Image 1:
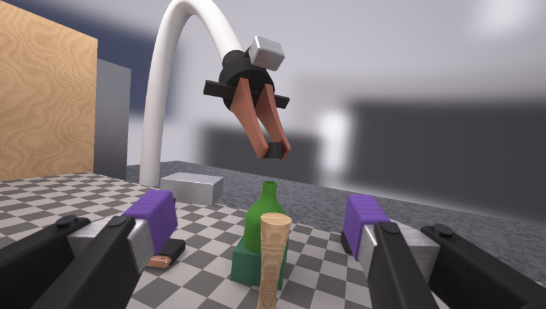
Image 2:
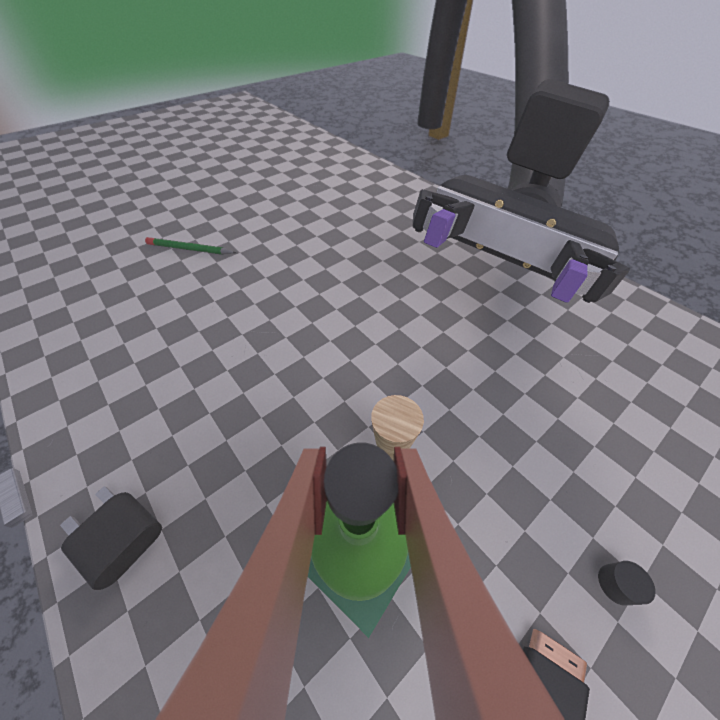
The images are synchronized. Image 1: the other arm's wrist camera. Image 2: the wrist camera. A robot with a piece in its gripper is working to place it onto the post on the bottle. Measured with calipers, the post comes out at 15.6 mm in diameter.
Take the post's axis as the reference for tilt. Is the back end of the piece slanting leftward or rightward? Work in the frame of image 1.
It slants leftward.
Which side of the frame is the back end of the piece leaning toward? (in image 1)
Left
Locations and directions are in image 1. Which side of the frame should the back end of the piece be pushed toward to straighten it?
Right
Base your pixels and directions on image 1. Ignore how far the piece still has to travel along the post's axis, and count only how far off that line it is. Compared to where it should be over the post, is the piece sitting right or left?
right
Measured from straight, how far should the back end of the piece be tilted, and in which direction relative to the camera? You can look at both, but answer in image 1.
5°, toward the camera
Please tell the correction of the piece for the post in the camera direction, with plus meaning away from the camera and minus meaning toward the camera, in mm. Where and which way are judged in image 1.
+1.1 mm
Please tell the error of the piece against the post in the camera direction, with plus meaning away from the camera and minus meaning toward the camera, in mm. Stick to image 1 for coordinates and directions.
-1.1 mm
